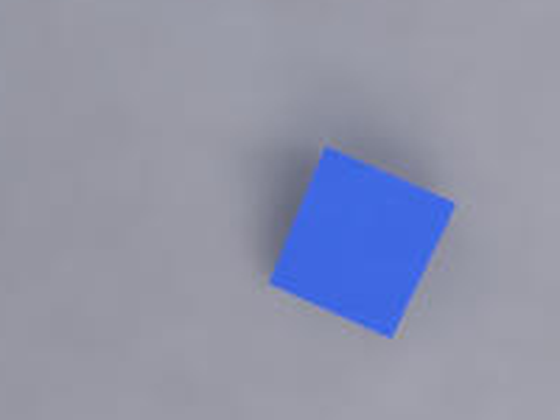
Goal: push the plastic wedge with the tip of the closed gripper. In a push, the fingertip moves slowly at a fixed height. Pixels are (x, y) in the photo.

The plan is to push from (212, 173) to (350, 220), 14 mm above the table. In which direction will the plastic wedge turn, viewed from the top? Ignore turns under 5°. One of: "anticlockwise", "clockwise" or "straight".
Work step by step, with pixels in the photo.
In the photo, it goes mostly right.
The center of mass is at (366, 227).
The push's line passes through the center of mass.
Pushing right, through the center of mass, slides it with almost no turn.
Answer: straight
